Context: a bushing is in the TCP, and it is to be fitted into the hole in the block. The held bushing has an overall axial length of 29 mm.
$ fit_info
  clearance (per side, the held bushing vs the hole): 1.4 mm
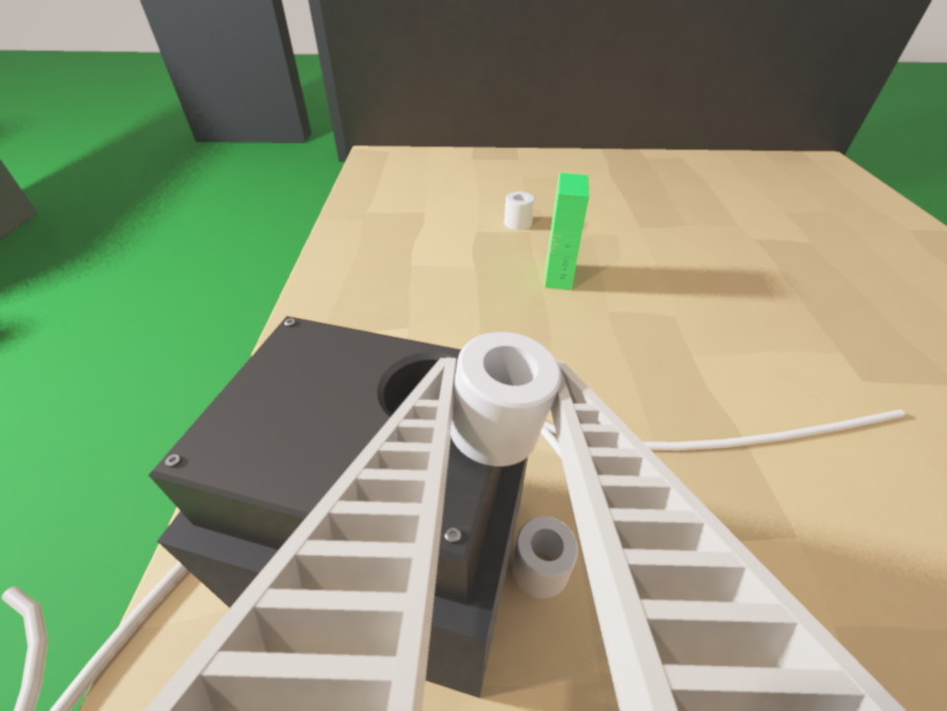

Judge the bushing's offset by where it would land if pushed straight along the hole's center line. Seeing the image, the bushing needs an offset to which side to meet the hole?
The left
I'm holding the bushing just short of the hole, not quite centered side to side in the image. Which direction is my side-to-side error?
Rightward.
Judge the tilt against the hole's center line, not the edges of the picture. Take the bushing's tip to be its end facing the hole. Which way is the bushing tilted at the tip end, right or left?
Left
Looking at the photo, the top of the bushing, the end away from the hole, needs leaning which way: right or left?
left
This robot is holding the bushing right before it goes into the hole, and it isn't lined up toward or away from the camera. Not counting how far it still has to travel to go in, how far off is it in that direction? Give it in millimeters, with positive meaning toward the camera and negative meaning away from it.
+20 mm
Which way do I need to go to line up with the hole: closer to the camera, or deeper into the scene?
Deeper into the scene.
